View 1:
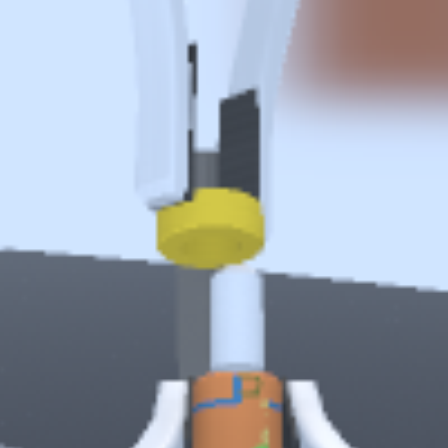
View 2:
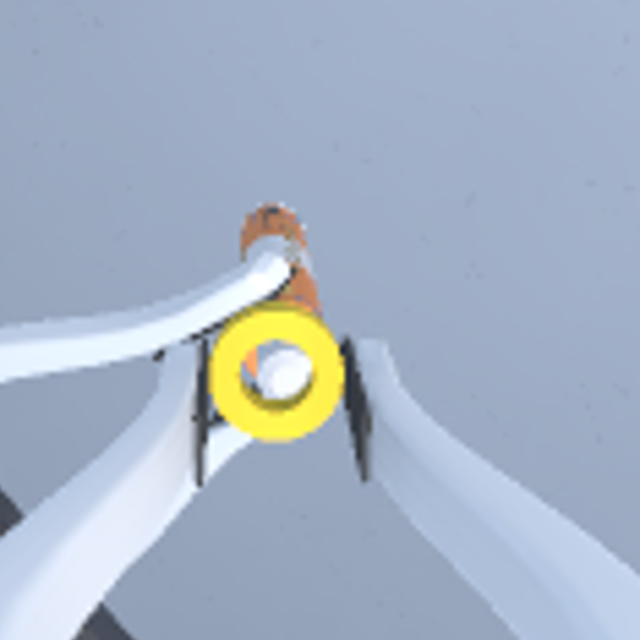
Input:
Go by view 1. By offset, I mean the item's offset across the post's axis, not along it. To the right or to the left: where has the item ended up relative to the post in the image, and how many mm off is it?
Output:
To the left, 4.0 mm
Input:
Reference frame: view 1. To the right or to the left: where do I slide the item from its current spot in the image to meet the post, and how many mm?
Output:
To the right, 4.0 mm
